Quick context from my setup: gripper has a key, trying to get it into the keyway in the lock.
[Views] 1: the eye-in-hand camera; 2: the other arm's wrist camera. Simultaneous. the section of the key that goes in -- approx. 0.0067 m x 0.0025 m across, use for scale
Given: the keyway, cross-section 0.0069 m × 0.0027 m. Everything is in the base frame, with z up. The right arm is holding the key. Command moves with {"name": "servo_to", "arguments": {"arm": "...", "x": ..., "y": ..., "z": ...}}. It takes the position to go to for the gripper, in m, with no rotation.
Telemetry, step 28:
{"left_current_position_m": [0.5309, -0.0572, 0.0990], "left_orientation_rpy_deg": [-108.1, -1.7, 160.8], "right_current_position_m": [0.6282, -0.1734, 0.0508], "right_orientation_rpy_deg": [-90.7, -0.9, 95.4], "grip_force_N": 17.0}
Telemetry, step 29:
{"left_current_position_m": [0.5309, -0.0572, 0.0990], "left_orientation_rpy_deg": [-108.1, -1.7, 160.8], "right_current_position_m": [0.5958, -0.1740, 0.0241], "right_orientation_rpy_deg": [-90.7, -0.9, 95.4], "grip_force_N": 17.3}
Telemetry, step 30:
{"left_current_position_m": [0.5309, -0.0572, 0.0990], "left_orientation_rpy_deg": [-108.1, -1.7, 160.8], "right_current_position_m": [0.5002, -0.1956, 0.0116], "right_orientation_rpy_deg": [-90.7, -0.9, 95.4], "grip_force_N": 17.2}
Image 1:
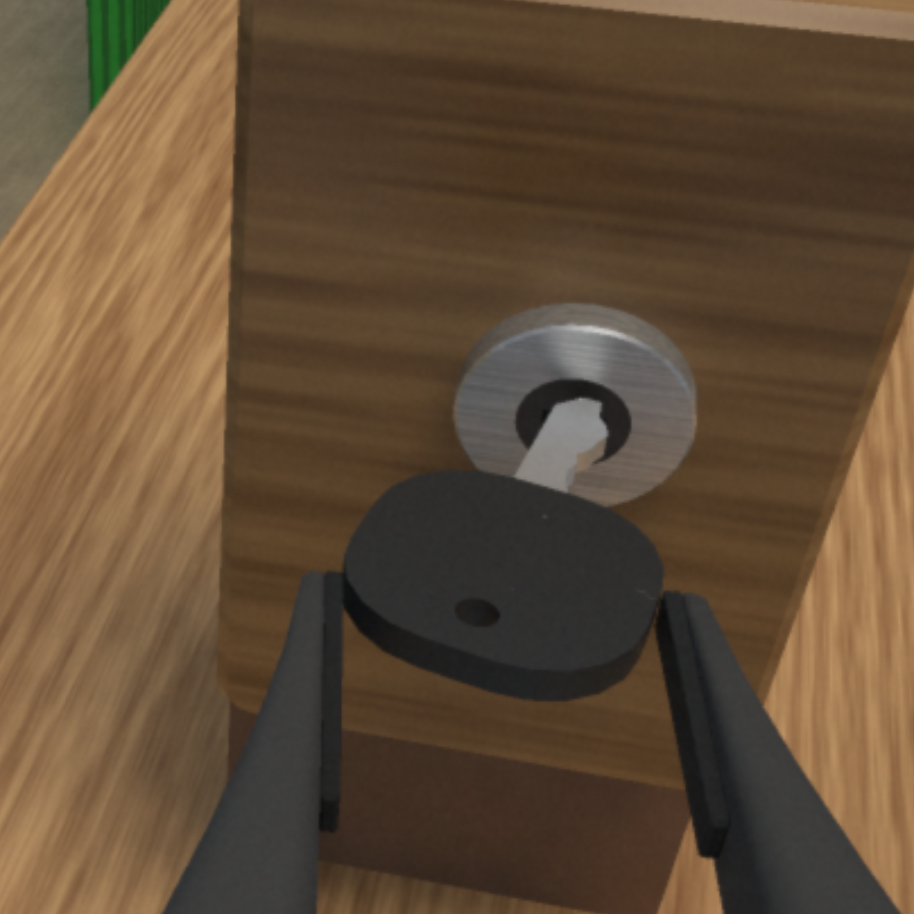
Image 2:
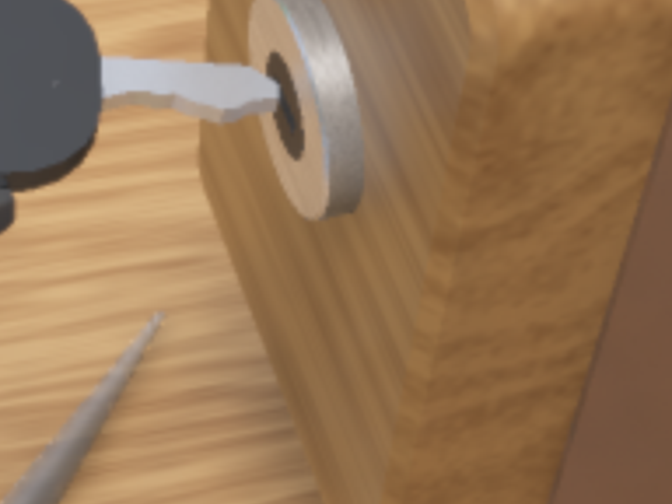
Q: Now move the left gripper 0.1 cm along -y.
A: {"name": "servo_to", "arguments": {"arm": "left", "x": 0.5309, "y": -0.0582, "z": 0.0990}}
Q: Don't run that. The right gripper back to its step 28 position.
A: {"name": "servo_to", "arguments": {"arm": "right", "x": 0.6282, "y": -0.1734, "z": 0.0508}}
